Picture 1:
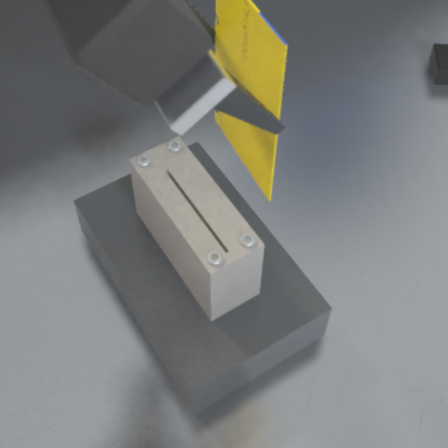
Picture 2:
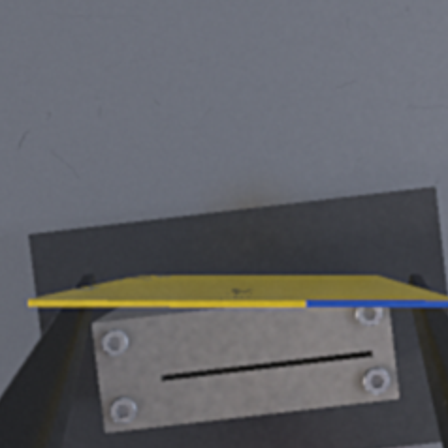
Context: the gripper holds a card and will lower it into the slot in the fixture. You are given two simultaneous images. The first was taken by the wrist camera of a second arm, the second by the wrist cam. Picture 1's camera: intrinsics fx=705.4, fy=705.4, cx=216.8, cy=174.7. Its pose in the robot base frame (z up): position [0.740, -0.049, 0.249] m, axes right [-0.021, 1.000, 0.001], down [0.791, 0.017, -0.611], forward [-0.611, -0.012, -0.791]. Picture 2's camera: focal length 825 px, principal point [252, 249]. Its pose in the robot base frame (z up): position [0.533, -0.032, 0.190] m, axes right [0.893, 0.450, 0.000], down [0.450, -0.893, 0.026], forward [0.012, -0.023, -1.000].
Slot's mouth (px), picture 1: [195, 209]
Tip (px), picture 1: [241, 158]
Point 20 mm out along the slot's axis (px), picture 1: [194, 183]
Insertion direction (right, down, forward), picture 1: [0.00, 0.61, 0.79]
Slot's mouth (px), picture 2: [266, 365]
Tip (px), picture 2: [258, 277]
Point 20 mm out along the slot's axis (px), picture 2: [268, 380]
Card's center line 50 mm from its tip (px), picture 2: [251, 288]
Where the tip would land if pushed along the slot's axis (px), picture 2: [258, 272]
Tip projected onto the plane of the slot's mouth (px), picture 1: [240, 188]
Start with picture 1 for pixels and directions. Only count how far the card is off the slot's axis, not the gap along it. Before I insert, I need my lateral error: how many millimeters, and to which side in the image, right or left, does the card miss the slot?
20.8 mm, right
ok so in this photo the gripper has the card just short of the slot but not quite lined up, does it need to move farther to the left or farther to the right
farther to the left
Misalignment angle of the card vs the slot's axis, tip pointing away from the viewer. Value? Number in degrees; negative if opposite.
-2.2
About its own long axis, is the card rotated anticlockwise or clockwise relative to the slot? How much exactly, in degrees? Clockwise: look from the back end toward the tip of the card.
Clockwise, 6.7°
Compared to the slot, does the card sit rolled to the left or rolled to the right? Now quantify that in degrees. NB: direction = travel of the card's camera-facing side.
Left, 6.7°
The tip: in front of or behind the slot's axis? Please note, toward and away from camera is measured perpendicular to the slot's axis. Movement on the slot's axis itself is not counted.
Behind
